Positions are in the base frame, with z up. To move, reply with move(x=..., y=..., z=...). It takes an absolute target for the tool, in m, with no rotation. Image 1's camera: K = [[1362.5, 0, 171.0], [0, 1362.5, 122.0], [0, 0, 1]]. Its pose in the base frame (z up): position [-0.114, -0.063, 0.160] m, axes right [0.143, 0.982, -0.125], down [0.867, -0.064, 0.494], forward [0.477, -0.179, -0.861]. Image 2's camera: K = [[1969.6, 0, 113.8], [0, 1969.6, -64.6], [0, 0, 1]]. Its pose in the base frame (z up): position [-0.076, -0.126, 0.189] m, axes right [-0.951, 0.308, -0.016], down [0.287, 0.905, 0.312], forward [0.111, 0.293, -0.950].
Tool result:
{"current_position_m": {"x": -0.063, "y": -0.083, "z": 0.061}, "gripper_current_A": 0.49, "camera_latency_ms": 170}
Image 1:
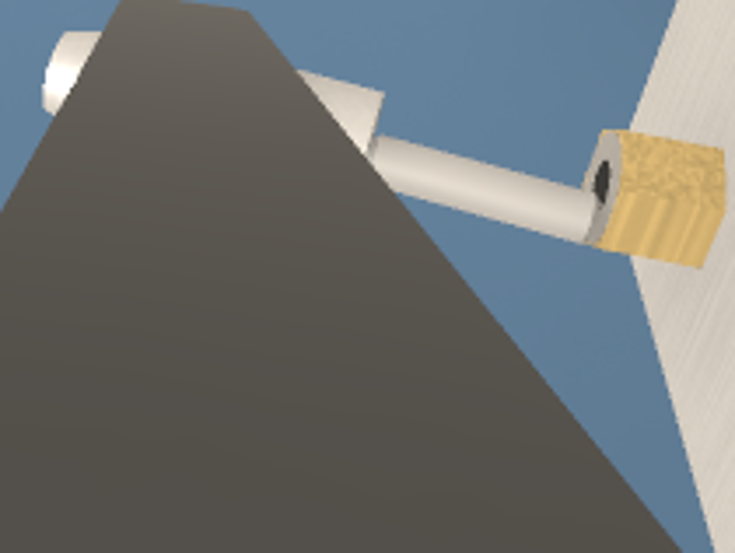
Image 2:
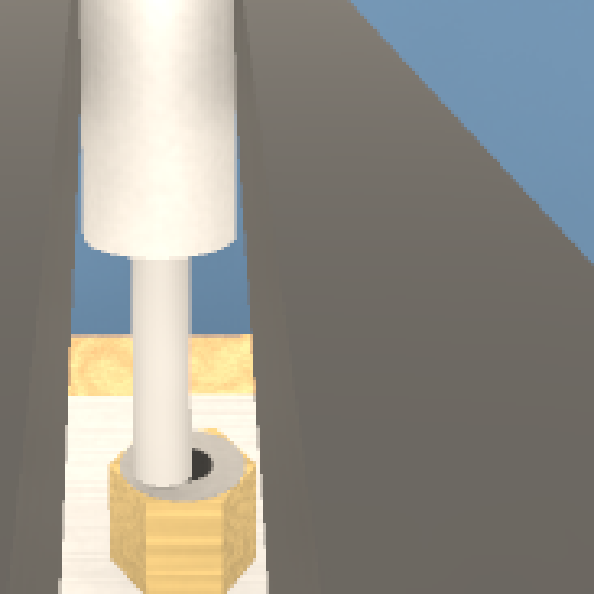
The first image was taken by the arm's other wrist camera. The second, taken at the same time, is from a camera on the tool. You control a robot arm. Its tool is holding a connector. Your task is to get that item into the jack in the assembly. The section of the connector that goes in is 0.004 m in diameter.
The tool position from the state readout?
{"x": -0.063, "y": -0.083, "z": 0.061}
